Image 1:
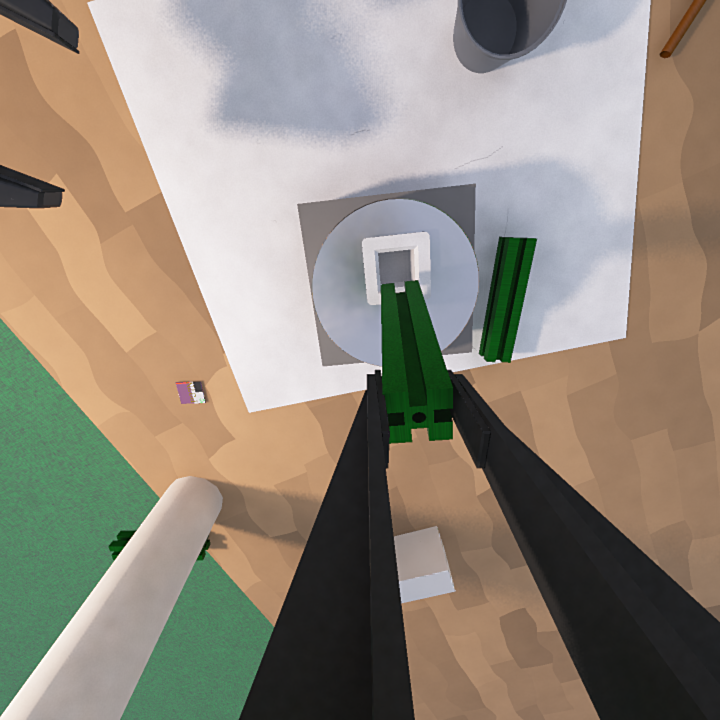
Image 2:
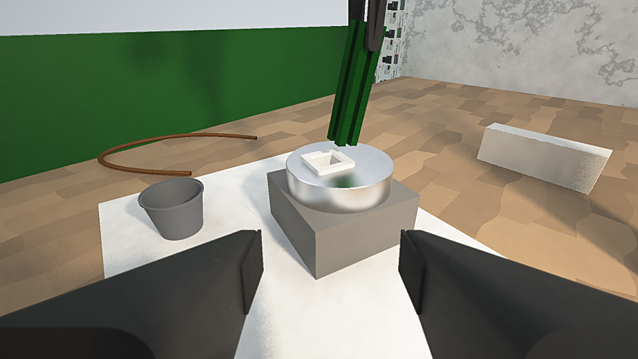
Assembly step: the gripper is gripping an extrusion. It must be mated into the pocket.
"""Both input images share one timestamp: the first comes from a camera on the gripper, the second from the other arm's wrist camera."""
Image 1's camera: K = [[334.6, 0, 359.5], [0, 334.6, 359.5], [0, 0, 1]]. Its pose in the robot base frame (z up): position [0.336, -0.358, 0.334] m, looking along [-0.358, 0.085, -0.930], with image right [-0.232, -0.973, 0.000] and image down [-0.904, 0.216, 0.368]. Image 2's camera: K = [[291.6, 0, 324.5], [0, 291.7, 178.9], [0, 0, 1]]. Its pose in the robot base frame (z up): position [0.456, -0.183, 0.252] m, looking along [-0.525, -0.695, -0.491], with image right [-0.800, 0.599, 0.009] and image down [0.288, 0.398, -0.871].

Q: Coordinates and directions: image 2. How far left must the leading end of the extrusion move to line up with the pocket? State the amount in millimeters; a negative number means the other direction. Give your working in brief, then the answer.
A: Tip at [341, 141], pocket at [327, 158]
Gap along the axis ≈ 13.9 mm
Pushed straight in, it lands at [341, 155]
Its miss has a component of 13.6 px right
Scale that way ≈ 1.09 px/mm
Offset = 13.6 / 1.09 = 12.5 mm
Answer: +12.5
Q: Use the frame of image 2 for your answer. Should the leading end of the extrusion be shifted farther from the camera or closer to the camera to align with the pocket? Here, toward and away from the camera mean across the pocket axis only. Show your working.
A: Tip at [341, 141], pocket at [327, 158]
Gap along the axis ≈ 13.9 mm
Pushed straight in, it lands at [341, 155]
Its miss has a component of 3.3 px farther from the camera
Scale that way ≈ 0.46 px/mm
Offset = 3.3 / 0.46 = 7.2 mm
Answer: closer
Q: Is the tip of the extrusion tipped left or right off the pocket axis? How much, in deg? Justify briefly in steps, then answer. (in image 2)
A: Tip at [341, 141]
50 mm back along its center line: [354, 85]
If it were straight, that would be at [343, 84]
The difference has a component of 10.5 px right
At about 1.21 px/mm, that's 10.5 / 1.21 = 8.7 mm
Its tail end leans asin(8.7 / 50) = 10° that way, so its tip points left
Answer: left, 10 deg
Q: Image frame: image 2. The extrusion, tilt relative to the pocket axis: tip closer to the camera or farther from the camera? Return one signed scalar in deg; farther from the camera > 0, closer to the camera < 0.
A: -2
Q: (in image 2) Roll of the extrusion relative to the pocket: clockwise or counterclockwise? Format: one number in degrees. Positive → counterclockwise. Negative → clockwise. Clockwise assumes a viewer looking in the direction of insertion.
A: +2
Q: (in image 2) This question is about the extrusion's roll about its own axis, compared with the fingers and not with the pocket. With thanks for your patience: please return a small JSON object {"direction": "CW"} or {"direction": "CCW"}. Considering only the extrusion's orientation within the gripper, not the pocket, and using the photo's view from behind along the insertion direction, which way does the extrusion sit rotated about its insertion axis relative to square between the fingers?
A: {"direction": "CCW"}
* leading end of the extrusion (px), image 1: [400, 299]
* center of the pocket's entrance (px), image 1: [397, 269]
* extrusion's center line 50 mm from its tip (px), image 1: [407, 343]
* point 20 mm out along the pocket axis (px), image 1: [401, 274]
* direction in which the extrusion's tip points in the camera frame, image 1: [0.05, -0.52, 0.85]
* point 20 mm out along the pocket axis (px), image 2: [327, 138]
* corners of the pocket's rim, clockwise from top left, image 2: [312, 156], [331, 152], [342, 160], [323, 165]
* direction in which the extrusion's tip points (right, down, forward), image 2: [-0.18, 0.87, 0.46]
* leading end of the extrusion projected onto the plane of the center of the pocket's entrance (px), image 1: [398, 295]
